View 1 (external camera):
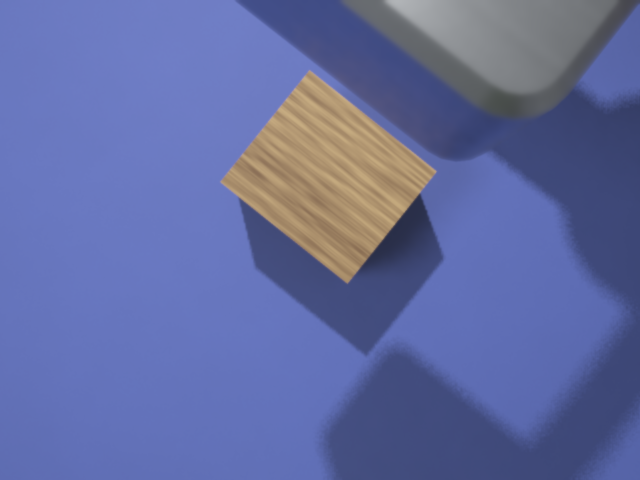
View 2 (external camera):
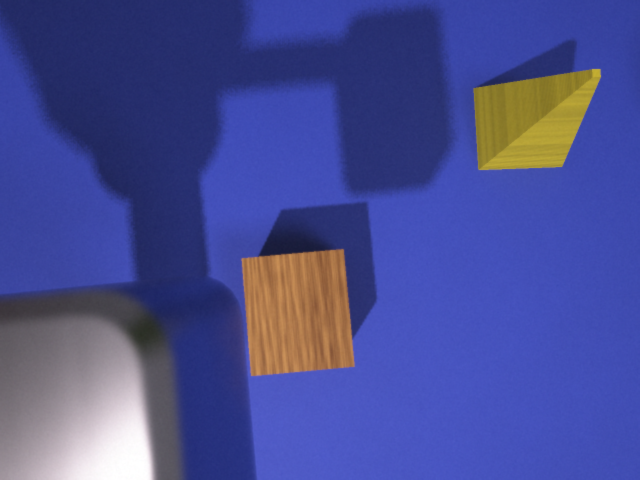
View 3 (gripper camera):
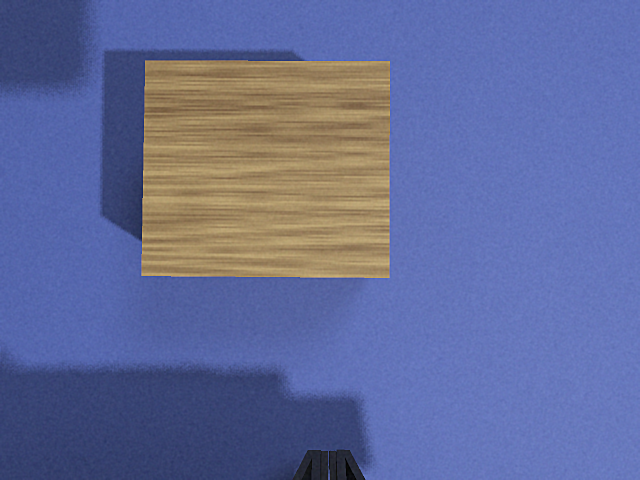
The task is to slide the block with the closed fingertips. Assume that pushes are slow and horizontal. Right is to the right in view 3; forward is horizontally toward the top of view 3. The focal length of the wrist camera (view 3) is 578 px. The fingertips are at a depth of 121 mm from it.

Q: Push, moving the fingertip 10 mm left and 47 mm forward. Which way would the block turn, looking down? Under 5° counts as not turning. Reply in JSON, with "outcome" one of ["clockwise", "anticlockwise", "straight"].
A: {"outcome": "straight"}

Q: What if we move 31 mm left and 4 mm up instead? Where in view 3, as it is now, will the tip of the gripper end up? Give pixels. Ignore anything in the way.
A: (173, 464)
